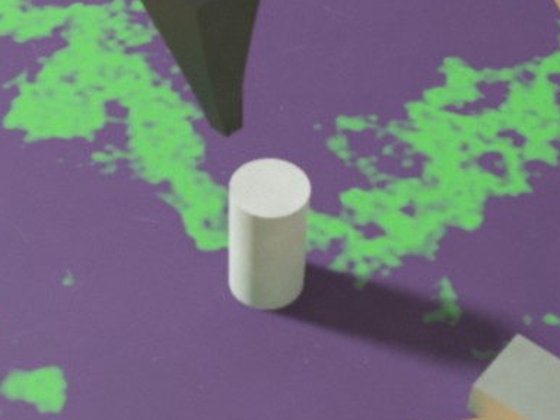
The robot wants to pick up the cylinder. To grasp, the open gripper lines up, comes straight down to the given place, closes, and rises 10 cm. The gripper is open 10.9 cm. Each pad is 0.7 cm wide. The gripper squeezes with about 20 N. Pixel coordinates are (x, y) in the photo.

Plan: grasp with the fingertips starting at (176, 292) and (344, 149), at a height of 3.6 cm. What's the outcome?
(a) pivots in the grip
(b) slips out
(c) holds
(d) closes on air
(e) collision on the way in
c
